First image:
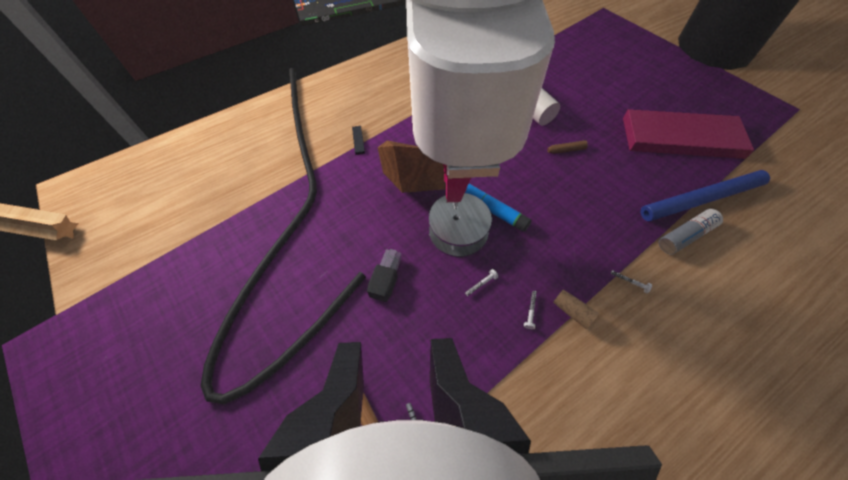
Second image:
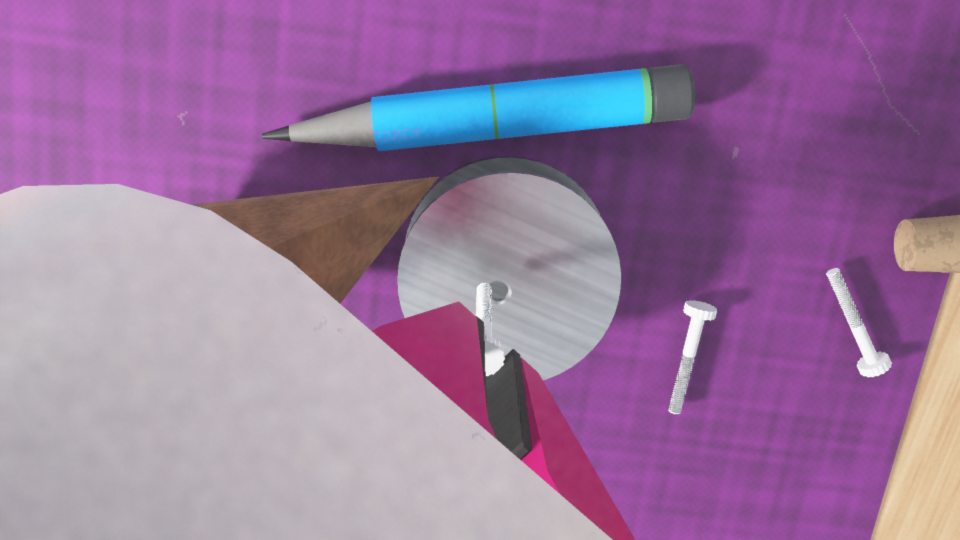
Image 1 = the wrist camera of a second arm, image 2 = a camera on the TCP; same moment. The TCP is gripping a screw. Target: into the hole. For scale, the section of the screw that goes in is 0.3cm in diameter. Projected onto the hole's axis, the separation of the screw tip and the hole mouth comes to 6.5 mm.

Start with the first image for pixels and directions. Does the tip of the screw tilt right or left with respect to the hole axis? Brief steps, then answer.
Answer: Tip at (456, 207)
10 mm back along its center line: (455, 201)
If it were straight, that would be at (456, 199)
The difference has a component of 1.4 px left
At about 1.41 px/mm, that's 1.4 / 1.41 = 1.0 mm
Its tail end leans asin(1.0 / 10) = 6° that way, so its tip points right
Answer: Right
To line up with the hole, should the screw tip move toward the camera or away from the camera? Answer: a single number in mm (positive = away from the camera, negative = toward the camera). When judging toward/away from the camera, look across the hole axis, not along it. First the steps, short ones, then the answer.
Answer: The first image: tip at (456, 207), hole at (456, 217)
The second image: tip at (484, 289), hole at (498, 292)
Let g be the gap along the axis, d the offset away from the first image's camera, and s the offset to the right in the first image
s ≈ -0.7 mm
In the first image it looks 7.0 mm out along the axis: 0.56 g + 0.83 d = 7.0
In the second image it looks -0.9 mm out along the axis: 0.32 g - 0.8 d - 0.51 s = -0.9
Solving: g = 6.4 mm, d = 4.1 mm
Answer: -4.1
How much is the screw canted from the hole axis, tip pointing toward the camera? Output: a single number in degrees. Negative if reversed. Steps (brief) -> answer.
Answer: Tip at (456, 207)
10 mm back along its center line: (455, 201)
If it were straight, that would be at (456, 199)
The difference has a component of 1.2 px toward the camera
At about 1.14 px/mm, that's 1.2 / 1.14 = 1.1 mm
Its tail end leans asin(1.1 / 10) = 6° that way, so its tip points away from the camera
Answer: -6
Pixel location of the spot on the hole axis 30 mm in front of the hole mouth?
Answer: (458, 192)
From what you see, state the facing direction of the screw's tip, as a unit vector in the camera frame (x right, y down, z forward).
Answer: [0.14, 0.41, 0.90]
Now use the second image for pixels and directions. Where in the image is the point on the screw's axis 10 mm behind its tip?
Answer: (484, 313)
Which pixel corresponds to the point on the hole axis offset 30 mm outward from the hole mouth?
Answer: (503, 346)
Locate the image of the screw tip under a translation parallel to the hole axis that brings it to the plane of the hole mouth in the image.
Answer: (484, 279)
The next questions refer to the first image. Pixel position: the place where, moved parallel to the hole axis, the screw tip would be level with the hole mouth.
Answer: (455, 212)
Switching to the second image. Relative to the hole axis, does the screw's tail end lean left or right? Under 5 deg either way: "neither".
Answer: neither
